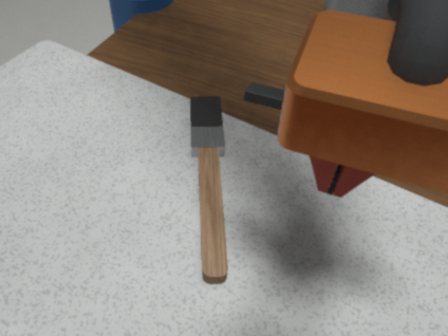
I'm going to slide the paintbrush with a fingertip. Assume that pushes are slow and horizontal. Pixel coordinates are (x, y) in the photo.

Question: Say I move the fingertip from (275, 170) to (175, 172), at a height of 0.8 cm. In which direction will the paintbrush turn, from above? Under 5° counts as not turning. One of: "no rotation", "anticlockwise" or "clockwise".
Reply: clockwise
